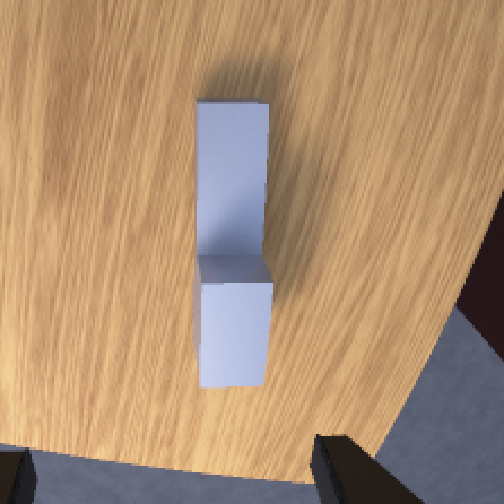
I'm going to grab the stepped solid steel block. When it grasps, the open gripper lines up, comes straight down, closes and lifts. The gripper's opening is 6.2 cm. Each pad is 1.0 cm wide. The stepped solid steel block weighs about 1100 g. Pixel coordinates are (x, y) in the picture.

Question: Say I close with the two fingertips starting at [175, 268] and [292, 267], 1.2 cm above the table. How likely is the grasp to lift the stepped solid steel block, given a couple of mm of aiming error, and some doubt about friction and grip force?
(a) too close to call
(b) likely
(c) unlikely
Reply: b
